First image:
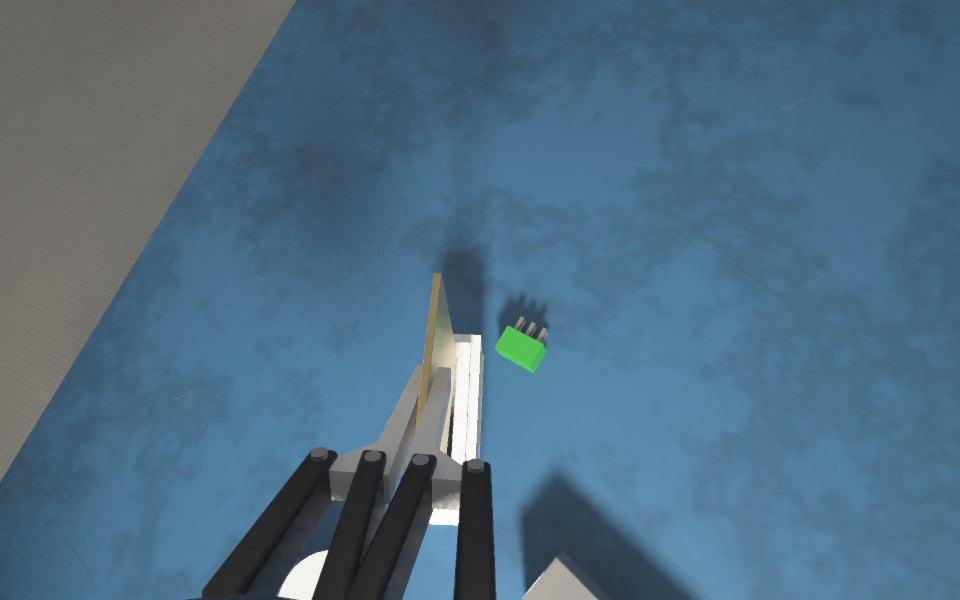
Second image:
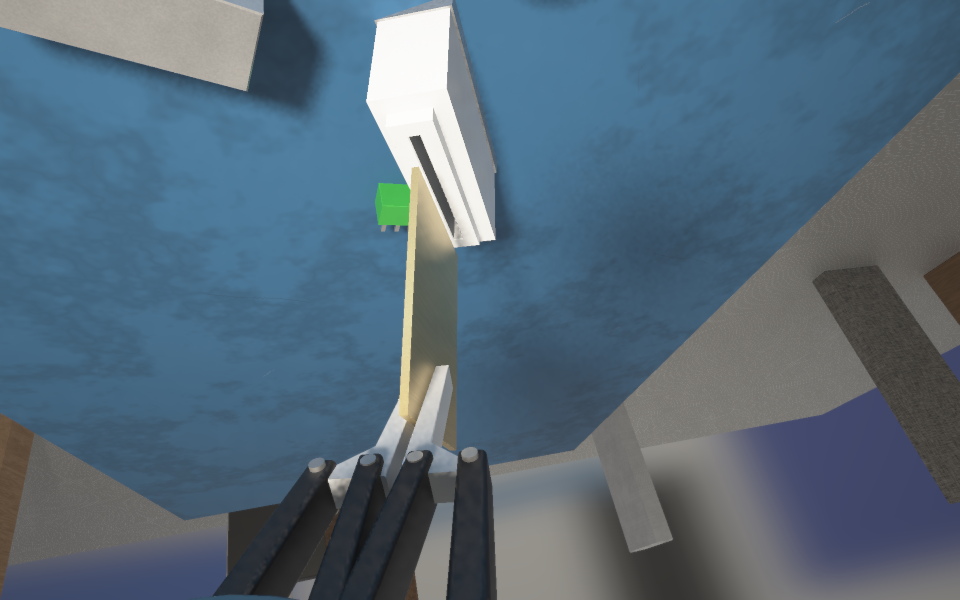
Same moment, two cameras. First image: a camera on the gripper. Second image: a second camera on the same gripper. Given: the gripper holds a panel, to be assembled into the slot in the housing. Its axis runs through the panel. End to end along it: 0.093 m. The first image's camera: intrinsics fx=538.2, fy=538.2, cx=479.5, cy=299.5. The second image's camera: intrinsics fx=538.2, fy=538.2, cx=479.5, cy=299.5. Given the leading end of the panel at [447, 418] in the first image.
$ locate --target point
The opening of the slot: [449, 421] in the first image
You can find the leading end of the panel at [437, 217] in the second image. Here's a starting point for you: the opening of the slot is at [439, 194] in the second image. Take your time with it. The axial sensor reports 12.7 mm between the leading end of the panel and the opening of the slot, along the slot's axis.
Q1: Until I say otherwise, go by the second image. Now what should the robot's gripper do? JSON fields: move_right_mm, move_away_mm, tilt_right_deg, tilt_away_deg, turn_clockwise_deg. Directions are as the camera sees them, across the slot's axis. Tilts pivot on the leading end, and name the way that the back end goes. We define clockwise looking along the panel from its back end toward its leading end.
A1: {"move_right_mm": 0.2, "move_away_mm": 0.5, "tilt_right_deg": -1, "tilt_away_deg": -3, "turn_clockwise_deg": -2}
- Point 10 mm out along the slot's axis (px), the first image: [447, 418]
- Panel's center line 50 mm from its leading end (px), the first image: [438, 394]
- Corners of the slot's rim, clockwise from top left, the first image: [449, 354], [457, 354], [449, 494], [440, 493]
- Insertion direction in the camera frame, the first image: [0.02, 0.35, 0.94]
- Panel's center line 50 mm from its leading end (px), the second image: [434, 325]
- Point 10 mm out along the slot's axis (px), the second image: [438, 213]
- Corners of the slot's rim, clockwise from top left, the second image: [408, 137], [419, 136], [462, 238], [454, 239]
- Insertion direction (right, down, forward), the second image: [0.00, -0.89, 0.46]
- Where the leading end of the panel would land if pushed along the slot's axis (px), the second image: [438, 194]
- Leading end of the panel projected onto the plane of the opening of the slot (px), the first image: [449, 422]
